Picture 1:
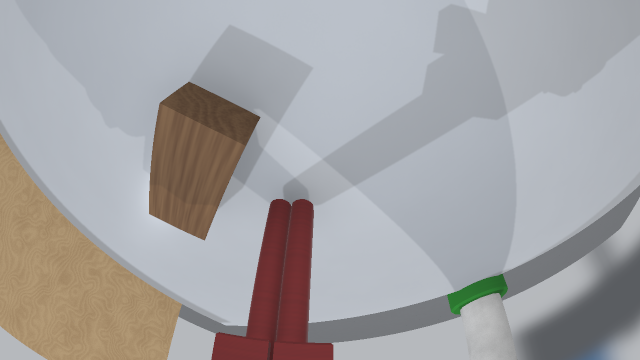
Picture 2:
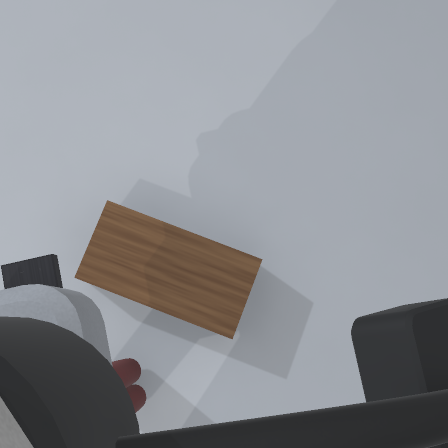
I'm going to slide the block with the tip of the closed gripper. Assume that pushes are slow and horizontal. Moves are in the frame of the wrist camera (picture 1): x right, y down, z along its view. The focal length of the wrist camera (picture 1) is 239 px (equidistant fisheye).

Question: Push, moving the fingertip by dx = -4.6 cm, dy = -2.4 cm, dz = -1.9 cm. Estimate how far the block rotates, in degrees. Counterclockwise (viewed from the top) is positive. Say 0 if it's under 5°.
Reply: 0

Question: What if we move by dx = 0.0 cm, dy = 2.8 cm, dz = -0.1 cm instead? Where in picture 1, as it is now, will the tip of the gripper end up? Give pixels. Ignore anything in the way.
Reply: (293, 252)
